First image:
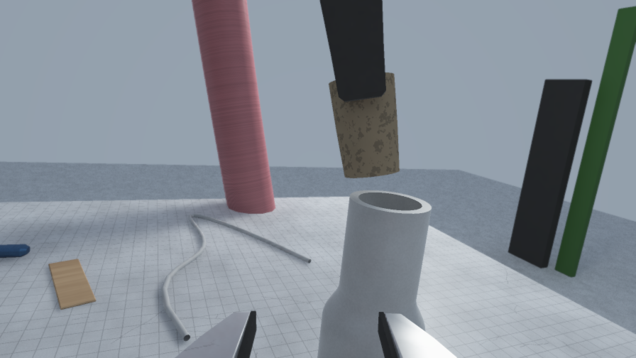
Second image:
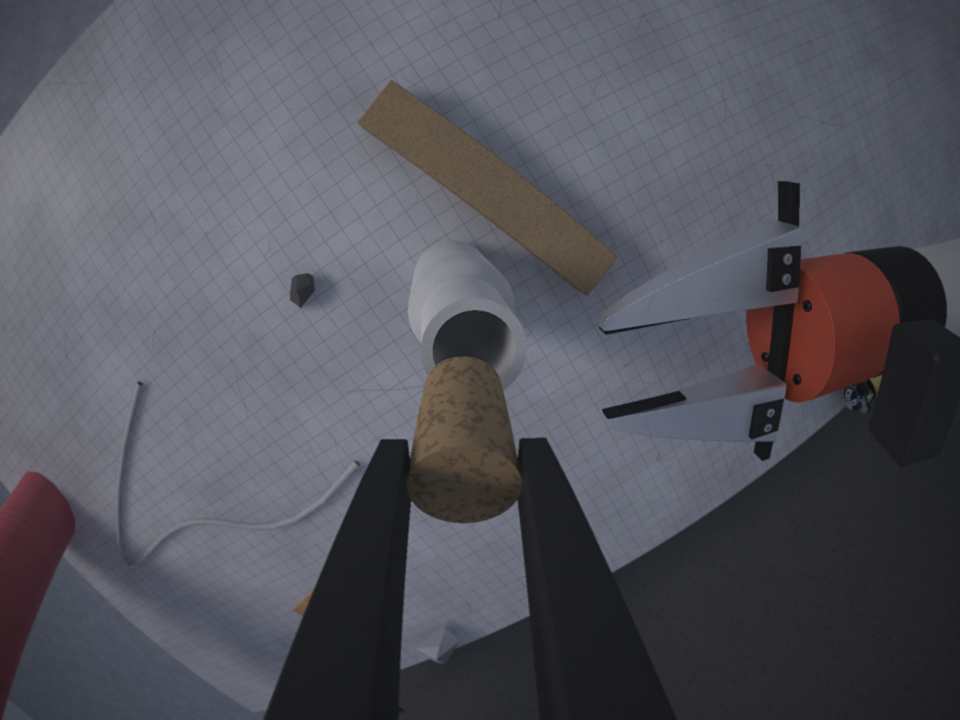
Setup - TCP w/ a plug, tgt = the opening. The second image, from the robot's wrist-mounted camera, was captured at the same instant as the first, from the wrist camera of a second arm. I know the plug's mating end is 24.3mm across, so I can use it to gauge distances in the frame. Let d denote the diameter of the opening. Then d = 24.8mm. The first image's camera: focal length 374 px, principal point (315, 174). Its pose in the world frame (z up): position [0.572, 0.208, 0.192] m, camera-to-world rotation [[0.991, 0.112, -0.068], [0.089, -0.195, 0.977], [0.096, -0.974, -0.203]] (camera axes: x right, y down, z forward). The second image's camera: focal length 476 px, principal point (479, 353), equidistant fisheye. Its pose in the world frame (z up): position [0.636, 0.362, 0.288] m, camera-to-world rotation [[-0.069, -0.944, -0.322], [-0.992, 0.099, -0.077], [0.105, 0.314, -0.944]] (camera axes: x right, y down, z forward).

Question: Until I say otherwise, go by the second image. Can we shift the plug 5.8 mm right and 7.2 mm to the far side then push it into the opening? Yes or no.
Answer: No. That move goes the wrong way. Swing the plug's tail end 7° right and 13° to the near side, pivoting on its tip. Move the plug 5.8 mm right and 7.2 mm to the near side. Then guide it straight in.
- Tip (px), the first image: (371, 173)
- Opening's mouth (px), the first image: (389, 200)
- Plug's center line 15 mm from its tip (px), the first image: (367, 136)
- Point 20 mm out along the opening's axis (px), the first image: (396, 150)
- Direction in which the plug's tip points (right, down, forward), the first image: [0.13, 0.99, 0.10]
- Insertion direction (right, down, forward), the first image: [-0.10, 0.97, 0.20]
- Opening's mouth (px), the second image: (474, 350)
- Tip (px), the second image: (463, 389)
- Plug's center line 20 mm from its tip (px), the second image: (463, 436)
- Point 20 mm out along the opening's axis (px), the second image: (481, 375)
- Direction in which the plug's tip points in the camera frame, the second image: [-0.03, -0.53, 0.85]
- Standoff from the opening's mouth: 9.1 mm
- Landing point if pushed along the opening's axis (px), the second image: (460, 377)
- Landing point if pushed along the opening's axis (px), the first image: (368, 195)
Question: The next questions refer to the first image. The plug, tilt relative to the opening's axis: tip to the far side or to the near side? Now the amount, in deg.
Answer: 3° to the near side
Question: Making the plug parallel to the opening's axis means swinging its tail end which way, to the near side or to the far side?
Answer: Near side
